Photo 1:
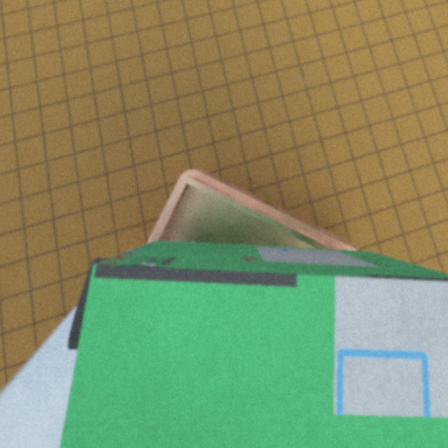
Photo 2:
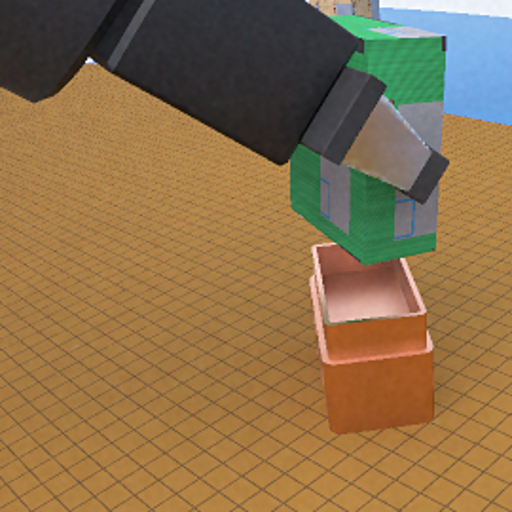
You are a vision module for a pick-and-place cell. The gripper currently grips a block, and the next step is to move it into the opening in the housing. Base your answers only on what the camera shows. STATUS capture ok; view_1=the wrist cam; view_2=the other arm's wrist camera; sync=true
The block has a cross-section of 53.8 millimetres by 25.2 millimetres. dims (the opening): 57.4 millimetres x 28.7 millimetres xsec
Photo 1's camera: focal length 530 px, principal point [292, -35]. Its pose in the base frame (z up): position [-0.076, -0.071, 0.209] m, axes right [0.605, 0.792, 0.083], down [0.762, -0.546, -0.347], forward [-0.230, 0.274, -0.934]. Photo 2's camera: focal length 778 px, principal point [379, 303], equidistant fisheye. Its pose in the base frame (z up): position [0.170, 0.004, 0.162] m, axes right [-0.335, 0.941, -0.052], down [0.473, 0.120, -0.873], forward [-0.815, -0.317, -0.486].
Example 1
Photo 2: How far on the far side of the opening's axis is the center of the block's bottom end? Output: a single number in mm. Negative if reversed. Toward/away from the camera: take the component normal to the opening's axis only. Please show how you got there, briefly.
Leading end at [358, 228], opening at [363, 276]
Gap along the axis ≈ 19.0 mm
Pushed straight in, it lands at [362, 279]
Its miss has a component of 2.8 px toward the camera
Scale that way ≈ 1.33 px/mm
Offset = 2.8 / 1.33 = 2.1 mm
So: -2.1
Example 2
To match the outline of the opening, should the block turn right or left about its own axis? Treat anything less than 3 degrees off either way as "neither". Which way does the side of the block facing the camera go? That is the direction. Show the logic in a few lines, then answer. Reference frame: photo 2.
Across its leading end, its midline runs from [324, 234] to [391, 222]
Matched to the opening, that would run from [320, 229] to [396, 227]
So it's rolled about 21° right
So: left
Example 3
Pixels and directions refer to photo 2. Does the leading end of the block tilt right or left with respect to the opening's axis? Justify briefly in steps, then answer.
Leading end at [358, 228]
50 mm back along its center line: [360, 78]
If it were straight, that would be at [348, 79]
The difference has a component of 12.5 px right
At about 3.26 px/mm, that's 12.5 / 3.26 = 3.8 mm
Its rear end leans asin(3.8 / 50) = 4° that way, so its leading end points left
So: left
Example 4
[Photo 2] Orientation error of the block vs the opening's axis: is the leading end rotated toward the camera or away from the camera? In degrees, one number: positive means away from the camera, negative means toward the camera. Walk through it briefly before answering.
If it were straight, the block would be seen about 67° from end-on
It's seen about 68° from end-on
Its rear end leans 68 - 67 = 1° away from the camera, so its leading end points toward the camera
So: -1
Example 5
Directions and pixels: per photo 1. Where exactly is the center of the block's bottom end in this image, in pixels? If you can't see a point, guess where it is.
[260, 304]
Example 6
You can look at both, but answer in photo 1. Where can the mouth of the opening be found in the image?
[253, 280]
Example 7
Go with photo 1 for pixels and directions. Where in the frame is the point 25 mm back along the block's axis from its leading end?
[267, 324]
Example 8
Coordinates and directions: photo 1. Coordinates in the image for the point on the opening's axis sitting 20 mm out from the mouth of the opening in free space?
[255, 297]
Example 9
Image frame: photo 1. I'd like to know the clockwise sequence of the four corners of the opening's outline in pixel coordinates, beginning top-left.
[186, 183], [368, 273], [328, 388], [135, 287]
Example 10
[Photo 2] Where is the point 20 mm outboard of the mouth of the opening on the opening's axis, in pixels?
[360, 222]
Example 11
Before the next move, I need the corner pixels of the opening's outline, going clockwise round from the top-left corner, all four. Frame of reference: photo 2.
[316, 246], [391, 238], [421, 311], [329, 322]
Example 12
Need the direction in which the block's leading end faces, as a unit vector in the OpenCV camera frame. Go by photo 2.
[-0.02, 0.89, 0.46]
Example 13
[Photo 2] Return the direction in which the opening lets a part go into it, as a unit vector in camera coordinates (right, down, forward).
[0.05, 0.87, 0.49]
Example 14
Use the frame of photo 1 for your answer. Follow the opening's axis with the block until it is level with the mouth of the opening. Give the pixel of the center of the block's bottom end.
[259, 287]
